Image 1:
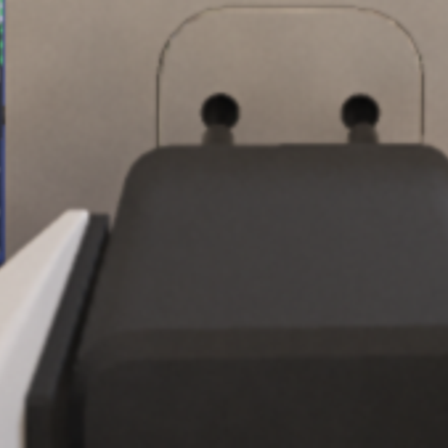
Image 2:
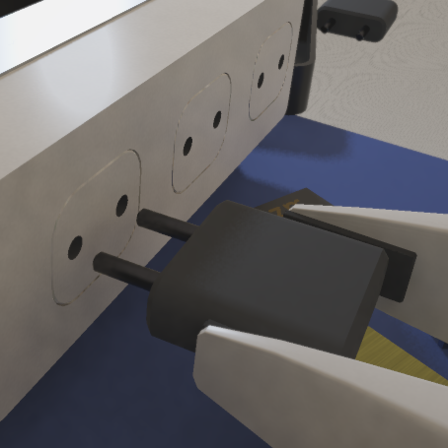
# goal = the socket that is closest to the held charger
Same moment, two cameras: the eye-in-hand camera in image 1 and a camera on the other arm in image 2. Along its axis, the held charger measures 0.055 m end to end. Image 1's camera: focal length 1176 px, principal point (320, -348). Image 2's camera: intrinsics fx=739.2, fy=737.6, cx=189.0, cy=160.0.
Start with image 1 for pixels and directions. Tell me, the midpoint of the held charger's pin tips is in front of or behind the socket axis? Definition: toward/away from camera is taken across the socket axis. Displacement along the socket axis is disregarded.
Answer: behind
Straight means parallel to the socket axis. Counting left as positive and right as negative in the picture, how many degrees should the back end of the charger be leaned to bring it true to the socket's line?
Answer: 2°
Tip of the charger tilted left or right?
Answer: Left
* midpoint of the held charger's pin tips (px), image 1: (290, 138)
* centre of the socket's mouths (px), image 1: (290, 112)
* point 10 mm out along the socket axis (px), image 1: (289, 145)
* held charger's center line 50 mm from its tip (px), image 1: (299, 384)
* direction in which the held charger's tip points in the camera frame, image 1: [-0.04, -0.03, 1.00]
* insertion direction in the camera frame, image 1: [-0.01, -0.03, 1.00]
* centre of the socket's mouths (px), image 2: (99, 225)
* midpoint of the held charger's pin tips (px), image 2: (119, 237)
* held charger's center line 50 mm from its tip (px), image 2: (340, 314)
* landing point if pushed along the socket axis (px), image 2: (99, 230)
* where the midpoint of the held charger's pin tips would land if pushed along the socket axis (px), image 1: (290, 122)
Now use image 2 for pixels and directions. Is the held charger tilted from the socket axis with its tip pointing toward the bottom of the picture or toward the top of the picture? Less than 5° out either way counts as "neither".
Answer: neither
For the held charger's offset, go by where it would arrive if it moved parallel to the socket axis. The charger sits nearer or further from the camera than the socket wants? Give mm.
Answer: Further, 1 mm.
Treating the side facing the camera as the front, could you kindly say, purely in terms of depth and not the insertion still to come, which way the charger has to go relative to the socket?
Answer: Toward the front
